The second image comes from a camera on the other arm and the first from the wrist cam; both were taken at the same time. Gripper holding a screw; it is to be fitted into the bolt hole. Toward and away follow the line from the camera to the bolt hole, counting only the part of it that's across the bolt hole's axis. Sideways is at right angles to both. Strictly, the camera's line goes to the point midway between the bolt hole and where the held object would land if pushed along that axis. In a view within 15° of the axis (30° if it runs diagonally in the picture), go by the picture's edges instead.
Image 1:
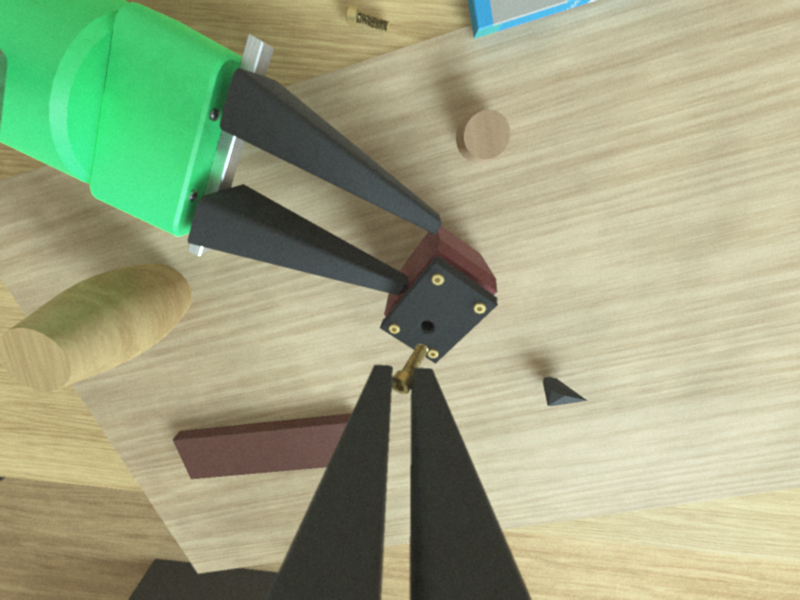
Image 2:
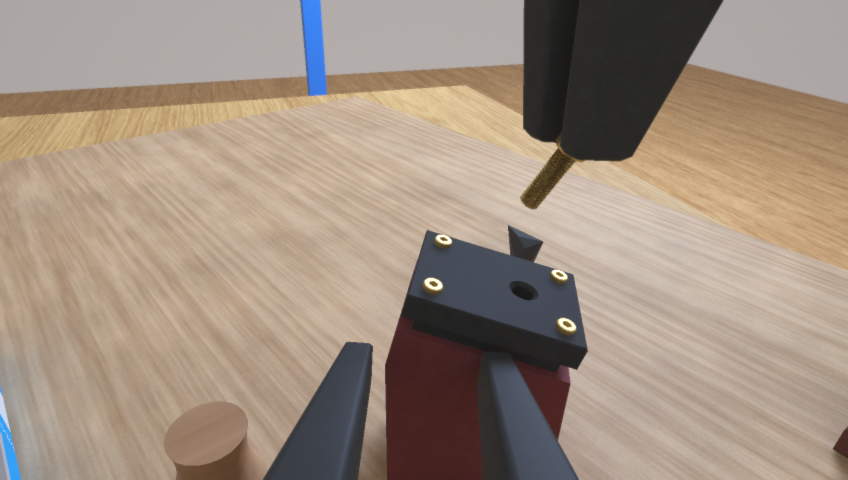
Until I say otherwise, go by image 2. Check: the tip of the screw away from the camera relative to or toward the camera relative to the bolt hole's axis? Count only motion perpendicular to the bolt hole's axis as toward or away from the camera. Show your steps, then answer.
Image 2: tip at (528, 202), bolt hole at (523, 290)
Image 1: tip at (422, 348), bolt hole at (426, 327)
Let g be the gap along the axis, d the offset away from image 2's camera, and s the offset to the right in image 2
s ≈ -7.5 mm
In image 2 it looks 19.4 mm out along the axis: 0.85 g + 0.53 d + 0.02 s = 19.4
In image 1 it looks -0.1 mm across the axis (right is positive): 0.77 d - 0.63 s = -0.1
Solving: g = 26.9 mm, d = -6.3 mm
=> toward
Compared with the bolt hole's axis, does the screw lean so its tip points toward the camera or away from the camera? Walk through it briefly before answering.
If it were straight, the screw would be seen about 67° from end-on
It's seen about 60° from end-on
Its back end leans 67 - 60 = 7° toward the camera, so its tip points away from the camera
=> away
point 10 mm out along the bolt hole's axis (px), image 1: (424, 340)
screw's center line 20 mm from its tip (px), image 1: (400, 385)
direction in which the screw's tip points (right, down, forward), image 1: [0.43, -0.54, 0.72]
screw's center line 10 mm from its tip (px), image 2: (553, 171)
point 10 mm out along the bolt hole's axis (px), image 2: (537, 260)
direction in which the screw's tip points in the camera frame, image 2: [-0.42, 0.64, 0.64]
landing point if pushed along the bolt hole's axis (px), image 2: (492, 290)
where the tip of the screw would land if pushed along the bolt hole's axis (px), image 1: (429, 310)
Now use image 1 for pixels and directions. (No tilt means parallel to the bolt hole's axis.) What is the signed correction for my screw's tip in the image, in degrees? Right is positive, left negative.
-15°
